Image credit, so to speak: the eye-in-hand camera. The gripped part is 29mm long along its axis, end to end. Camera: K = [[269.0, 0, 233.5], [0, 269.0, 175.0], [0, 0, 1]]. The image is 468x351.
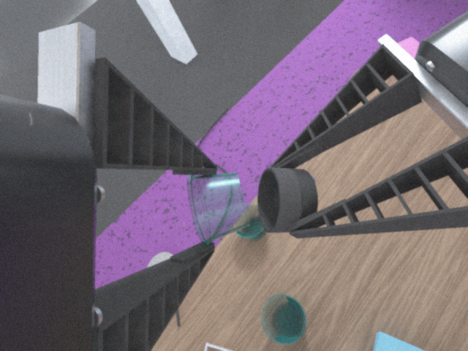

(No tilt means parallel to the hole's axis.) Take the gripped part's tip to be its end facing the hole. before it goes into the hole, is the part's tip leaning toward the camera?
yes

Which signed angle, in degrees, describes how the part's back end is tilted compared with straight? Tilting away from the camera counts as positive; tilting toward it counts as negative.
+16°

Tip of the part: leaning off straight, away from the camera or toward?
Toward

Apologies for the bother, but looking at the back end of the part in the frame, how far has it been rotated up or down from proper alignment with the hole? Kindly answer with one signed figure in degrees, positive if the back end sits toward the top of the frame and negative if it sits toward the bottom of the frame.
-14°

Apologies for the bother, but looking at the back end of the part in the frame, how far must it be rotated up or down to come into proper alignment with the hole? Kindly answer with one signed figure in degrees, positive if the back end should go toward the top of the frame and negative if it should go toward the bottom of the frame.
+14°

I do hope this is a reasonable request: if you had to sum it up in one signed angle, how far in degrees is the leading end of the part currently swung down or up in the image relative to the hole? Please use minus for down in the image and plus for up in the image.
+14°
